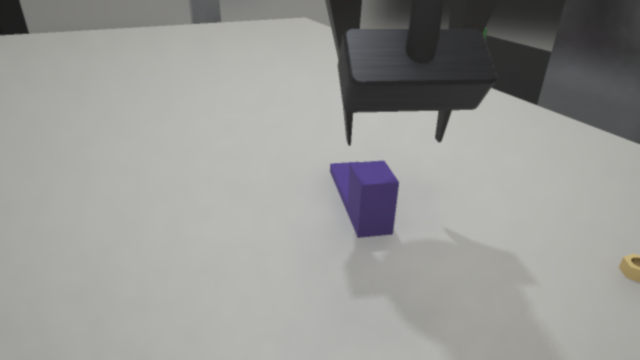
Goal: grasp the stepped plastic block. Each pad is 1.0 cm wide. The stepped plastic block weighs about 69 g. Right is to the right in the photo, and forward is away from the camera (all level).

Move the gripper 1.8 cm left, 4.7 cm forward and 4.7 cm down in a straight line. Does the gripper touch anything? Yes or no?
No
